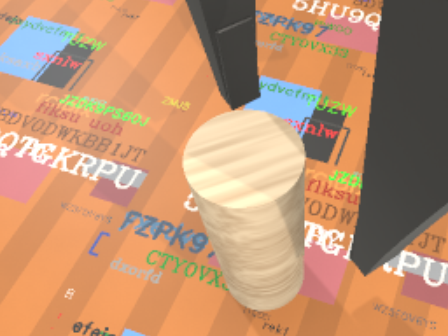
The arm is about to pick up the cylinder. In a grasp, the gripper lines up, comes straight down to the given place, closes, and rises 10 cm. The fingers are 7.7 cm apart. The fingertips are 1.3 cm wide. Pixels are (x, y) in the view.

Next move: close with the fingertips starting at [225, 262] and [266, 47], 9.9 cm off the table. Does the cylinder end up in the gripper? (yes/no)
no
